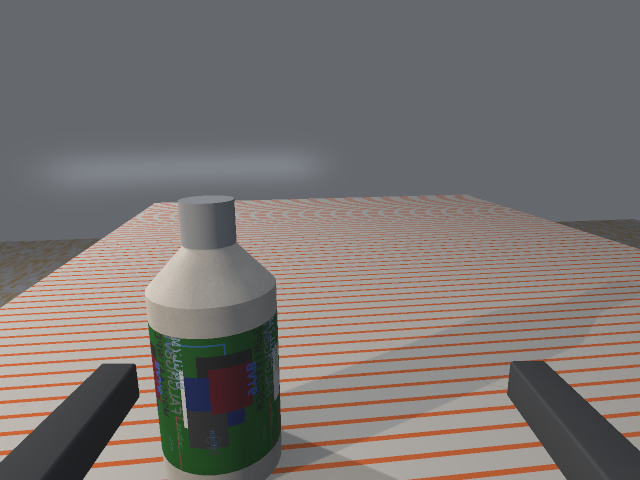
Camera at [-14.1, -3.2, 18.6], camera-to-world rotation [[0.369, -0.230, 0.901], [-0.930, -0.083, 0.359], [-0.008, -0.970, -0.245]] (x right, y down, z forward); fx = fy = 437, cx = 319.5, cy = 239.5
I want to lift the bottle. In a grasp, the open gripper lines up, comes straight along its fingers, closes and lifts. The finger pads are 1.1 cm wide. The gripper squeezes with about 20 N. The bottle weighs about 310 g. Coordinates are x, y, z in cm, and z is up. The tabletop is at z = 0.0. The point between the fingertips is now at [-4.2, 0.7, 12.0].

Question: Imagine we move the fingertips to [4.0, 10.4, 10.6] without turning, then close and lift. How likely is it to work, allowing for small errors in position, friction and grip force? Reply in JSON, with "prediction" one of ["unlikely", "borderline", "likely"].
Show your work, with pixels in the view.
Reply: Open fingertips: [112, 287] and [303, 286]
Their height above the table: 10.6 cm
Way in: clear.
The fingers overlap it by 3.0 cm from their tips.
Width at the pads: 6.7 cm
Once gripped, the pads press on it about 10° from head-on.
Weight: about 310 g
Center of mass: [217, 359]
The pads can hold that.
Answer: {"prediction": "likely"}

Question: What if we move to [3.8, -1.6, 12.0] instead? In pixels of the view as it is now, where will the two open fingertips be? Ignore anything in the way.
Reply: [321, 291] and [562, 290]

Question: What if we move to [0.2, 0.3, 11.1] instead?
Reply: [238, 343] and [515, 342]

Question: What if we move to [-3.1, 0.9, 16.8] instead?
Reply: [140, 202] and [514, 200]

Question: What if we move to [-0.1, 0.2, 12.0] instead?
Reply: [234, 322] and [520, 320]
